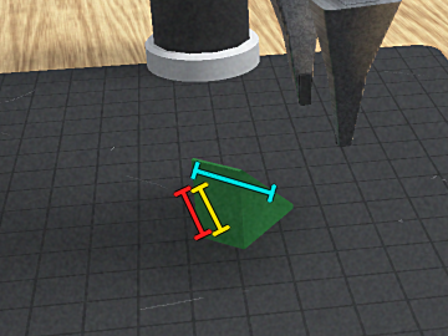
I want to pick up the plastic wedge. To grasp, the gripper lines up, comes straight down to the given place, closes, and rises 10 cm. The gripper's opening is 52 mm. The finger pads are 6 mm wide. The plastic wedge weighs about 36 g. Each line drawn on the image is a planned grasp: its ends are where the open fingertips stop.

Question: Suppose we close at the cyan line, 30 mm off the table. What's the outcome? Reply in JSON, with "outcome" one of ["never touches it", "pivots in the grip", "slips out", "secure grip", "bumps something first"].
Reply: {"outcome": "secure grip"}
